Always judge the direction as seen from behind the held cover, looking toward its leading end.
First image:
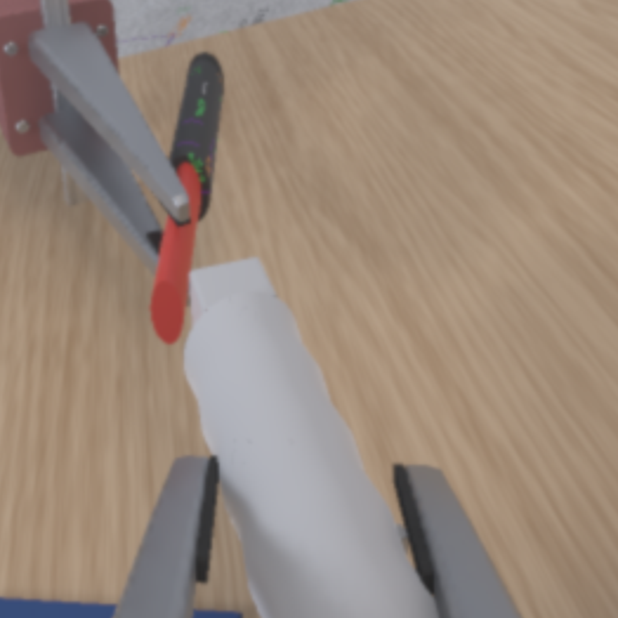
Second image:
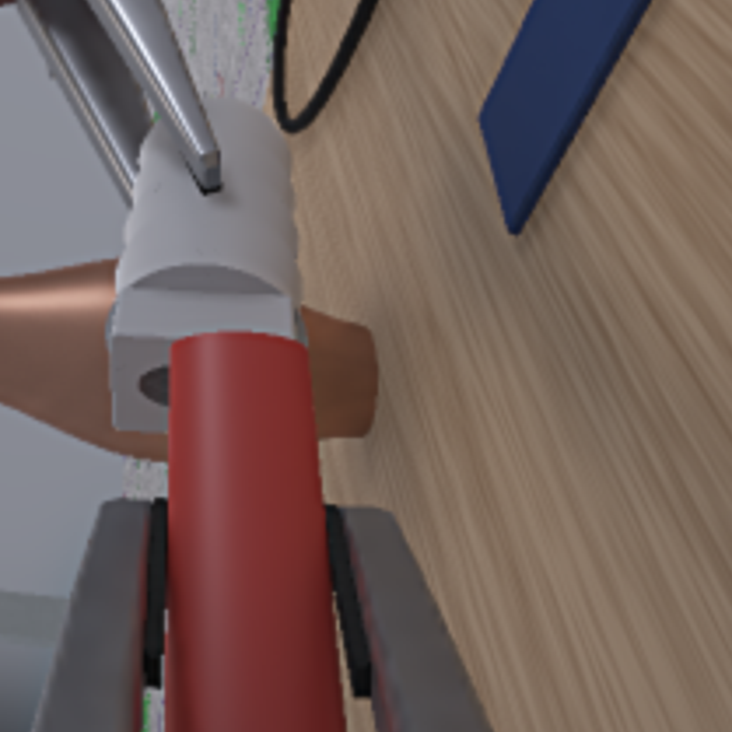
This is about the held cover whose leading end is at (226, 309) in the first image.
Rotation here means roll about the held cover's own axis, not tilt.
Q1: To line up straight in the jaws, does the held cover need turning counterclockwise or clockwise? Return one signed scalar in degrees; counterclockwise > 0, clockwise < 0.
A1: 0

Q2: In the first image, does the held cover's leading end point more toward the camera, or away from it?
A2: Away

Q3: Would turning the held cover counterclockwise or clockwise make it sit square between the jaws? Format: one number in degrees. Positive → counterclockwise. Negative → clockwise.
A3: 0
